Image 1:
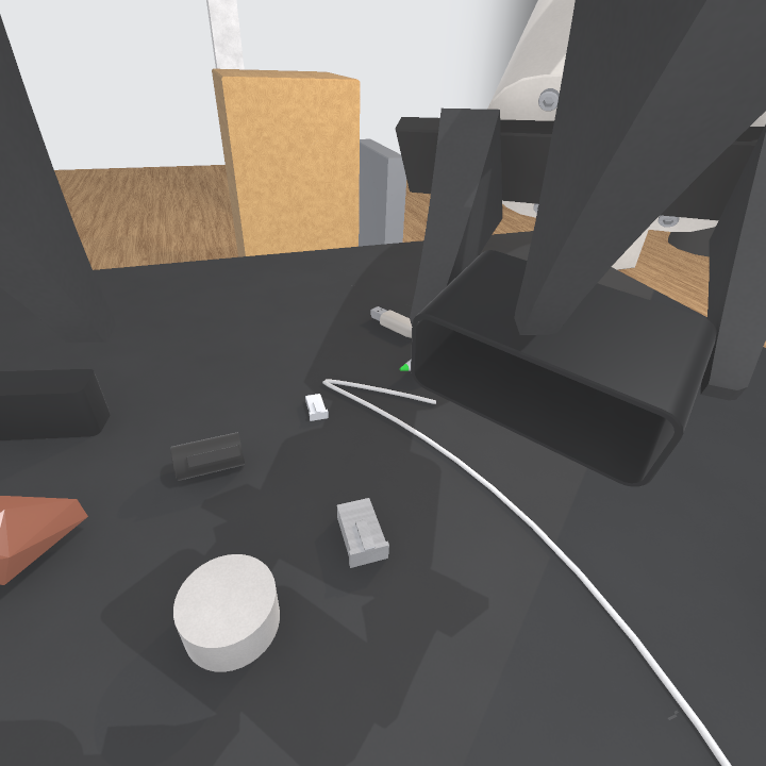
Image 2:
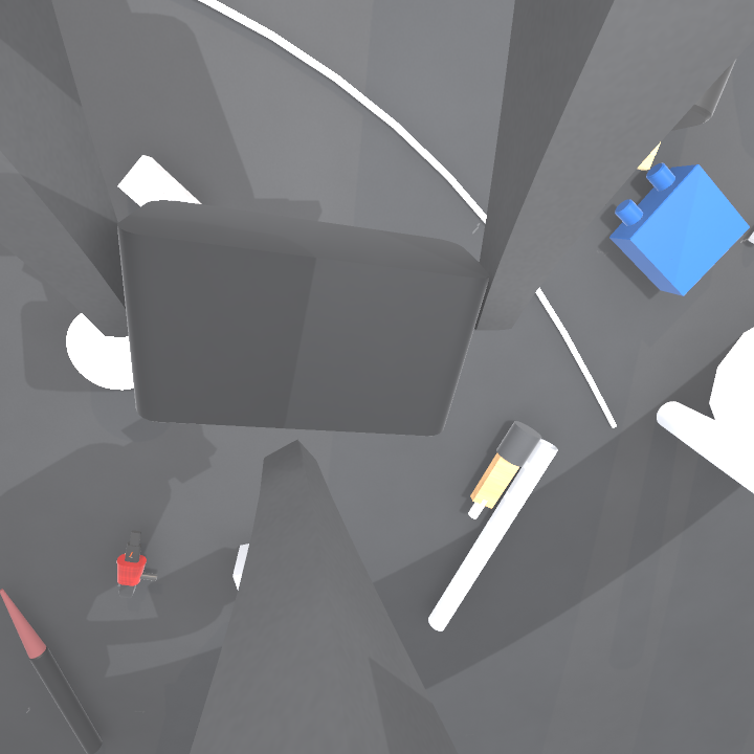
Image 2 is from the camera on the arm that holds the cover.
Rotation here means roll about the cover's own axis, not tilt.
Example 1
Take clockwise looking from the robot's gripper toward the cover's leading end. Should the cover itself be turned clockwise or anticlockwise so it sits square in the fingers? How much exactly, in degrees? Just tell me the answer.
Clockwise, 5°

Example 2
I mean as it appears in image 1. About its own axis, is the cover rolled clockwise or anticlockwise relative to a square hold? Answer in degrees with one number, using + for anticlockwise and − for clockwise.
-5

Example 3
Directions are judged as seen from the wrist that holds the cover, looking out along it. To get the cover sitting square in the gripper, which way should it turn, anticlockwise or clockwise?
Clockwise

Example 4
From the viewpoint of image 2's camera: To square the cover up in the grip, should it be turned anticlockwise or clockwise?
Clockwise
